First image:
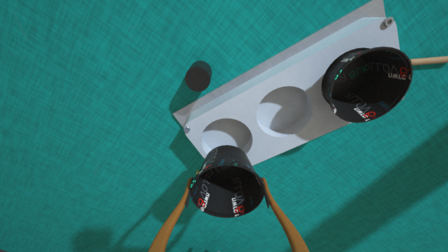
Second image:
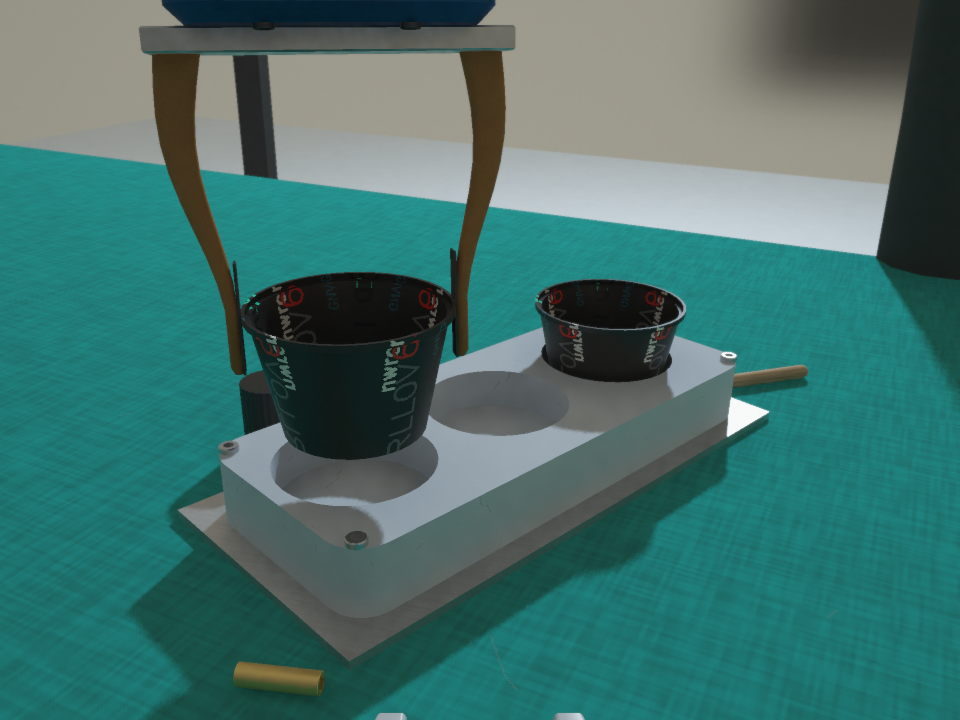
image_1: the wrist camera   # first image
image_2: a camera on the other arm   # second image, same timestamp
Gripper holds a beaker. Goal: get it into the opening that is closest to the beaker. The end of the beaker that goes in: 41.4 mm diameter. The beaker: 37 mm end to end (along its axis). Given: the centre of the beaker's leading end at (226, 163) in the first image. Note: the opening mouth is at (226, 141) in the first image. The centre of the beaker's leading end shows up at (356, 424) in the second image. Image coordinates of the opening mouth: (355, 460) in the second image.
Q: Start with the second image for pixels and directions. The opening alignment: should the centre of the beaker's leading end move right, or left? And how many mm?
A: left, 1 mm
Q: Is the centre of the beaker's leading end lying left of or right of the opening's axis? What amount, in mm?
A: right, 1 mm
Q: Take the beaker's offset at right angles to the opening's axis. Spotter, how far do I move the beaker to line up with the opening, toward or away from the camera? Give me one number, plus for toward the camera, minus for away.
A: -12 mm
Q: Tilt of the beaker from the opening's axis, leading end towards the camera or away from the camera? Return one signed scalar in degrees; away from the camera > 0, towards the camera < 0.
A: 0
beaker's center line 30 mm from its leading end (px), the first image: (227, 187)
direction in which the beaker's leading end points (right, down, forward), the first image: [0.00, -0.48, 0.88]
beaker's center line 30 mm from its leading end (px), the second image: (351, 328)
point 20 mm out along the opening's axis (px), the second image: (352, 402)
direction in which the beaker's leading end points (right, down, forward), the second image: [-0.01, 0.92, 0.40]
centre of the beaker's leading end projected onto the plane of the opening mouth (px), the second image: (358, 480)
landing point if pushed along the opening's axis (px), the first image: (226, 151)
